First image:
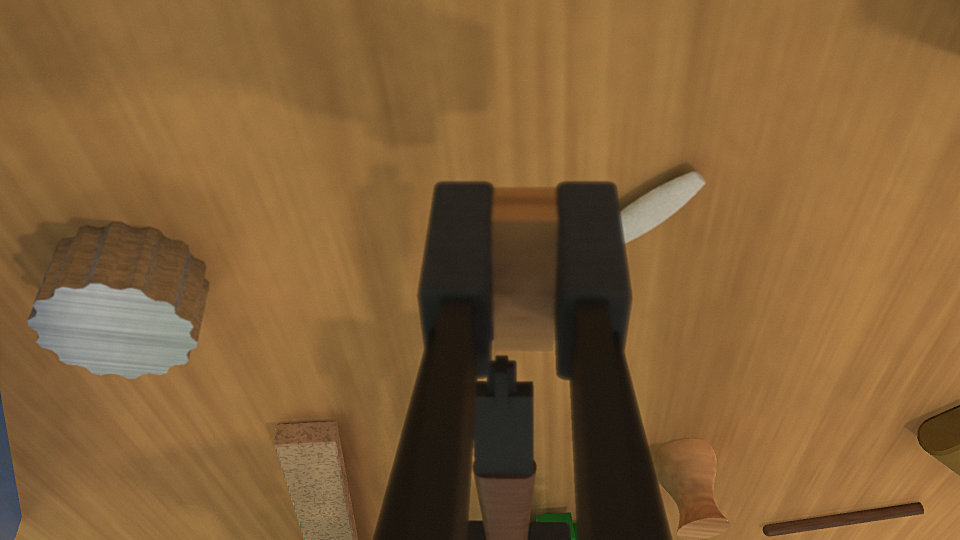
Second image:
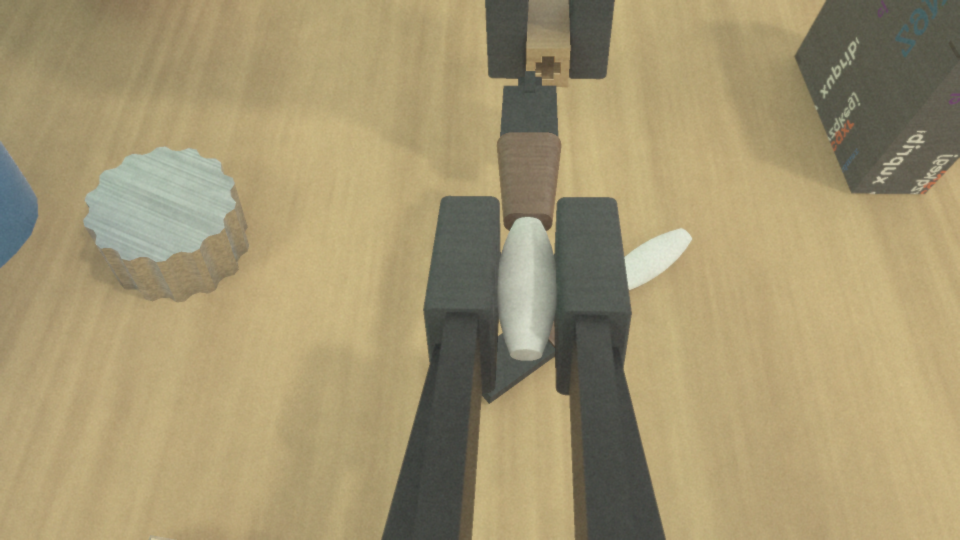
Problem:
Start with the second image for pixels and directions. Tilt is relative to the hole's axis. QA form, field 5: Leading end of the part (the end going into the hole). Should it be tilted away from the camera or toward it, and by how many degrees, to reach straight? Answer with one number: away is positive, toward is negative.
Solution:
-2.4°
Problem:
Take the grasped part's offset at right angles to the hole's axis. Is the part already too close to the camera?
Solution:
Yes
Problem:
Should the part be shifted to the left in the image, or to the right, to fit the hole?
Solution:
It should be shifted to the right.
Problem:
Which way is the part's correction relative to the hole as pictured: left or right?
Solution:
Right
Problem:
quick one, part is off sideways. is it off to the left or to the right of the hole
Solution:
to the left
